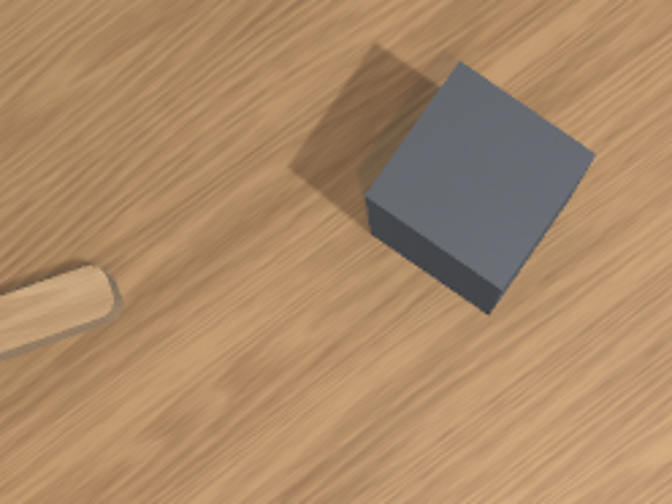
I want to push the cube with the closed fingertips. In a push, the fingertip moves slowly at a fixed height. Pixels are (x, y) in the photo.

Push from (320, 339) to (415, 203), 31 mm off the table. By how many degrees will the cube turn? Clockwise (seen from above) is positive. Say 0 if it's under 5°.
19
